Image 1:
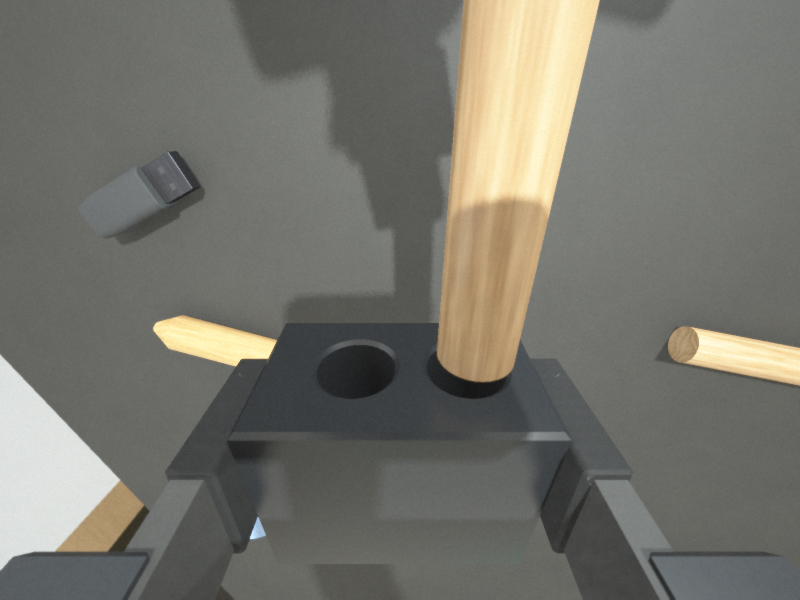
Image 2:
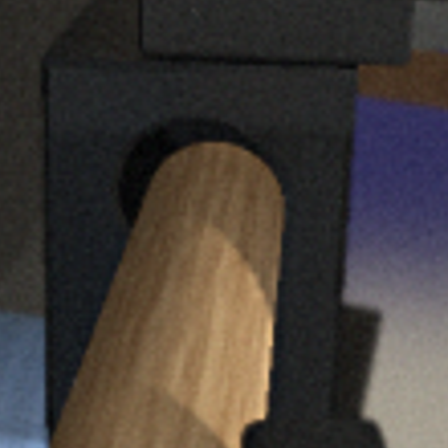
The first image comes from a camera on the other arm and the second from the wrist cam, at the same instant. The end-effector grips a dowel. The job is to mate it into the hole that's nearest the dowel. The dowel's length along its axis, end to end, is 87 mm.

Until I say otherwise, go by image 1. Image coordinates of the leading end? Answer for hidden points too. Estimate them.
[474, 354]
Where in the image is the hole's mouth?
[466, 366]
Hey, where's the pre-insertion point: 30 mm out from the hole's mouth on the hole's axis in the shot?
[489, 195]
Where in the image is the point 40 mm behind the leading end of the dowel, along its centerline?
[520, 55]
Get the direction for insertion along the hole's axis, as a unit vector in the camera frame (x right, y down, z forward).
[0.00, 0.85, 0.52]
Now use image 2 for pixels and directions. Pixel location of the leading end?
[214, 208]
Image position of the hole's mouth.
[191, 194]
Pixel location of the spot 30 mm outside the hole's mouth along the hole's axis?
[153, 324]
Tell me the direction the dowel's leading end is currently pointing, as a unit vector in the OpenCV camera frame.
[0.17, -0.32, 0.93]
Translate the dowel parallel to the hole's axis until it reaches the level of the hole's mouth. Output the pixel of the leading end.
[218, 191]
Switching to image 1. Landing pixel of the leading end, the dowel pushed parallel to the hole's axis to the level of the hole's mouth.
[471, 376]
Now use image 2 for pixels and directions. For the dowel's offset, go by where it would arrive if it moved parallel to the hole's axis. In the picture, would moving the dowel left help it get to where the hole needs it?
Yes
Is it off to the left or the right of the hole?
right
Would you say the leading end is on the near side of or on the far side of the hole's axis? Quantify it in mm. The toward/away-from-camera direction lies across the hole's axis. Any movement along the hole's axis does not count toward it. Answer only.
near side, 1 mm
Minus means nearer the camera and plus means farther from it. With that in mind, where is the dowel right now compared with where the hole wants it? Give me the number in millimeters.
-1 mm
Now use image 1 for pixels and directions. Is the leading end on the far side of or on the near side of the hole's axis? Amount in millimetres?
near side, 2 mm
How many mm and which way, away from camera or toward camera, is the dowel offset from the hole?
2 mm toward the camera.
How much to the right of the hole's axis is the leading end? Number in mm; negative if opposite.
1
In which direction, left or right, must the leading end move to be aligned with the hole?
left
